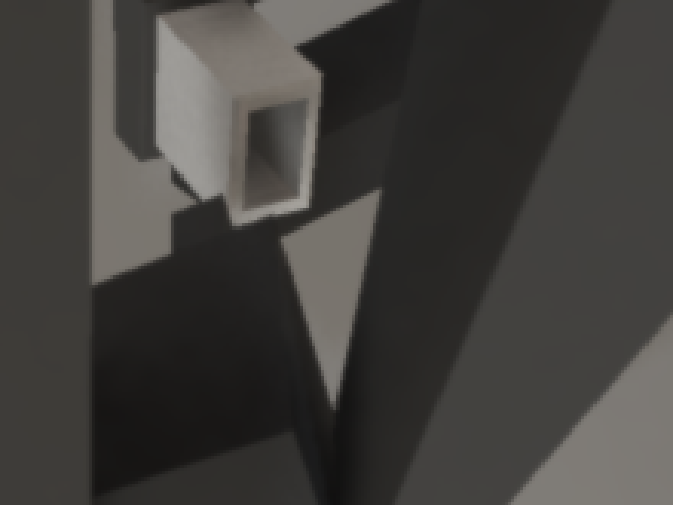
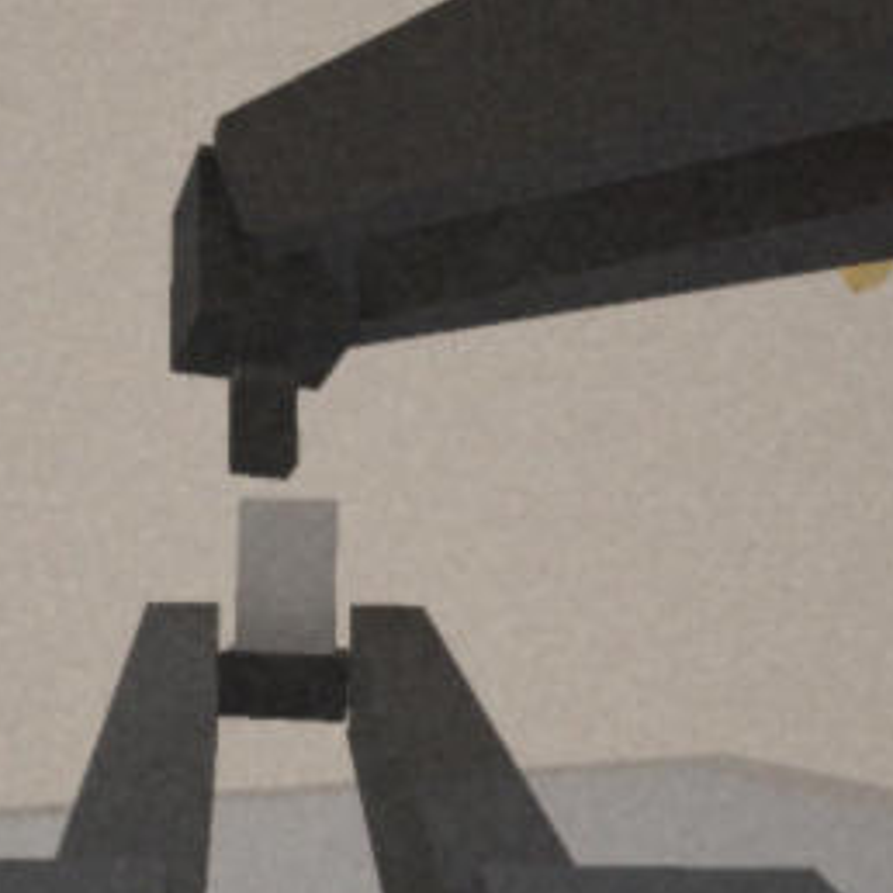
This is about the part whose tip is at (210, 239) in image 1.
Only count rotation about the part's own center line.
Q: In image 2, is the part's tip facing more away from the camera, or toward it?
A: Toward
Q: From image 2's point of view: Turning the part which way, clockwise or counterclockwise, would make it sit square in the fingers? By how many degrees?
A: Counterclockwise, 21.8 degrees
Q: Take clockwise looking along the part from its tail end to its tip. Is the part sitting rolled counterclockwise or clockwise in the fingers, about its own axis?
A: Counterclockwise
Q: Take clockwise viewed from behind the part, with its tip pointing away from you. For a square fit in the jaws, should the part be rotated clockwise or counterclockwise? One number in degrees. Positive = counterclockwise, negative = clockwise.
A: -21.8
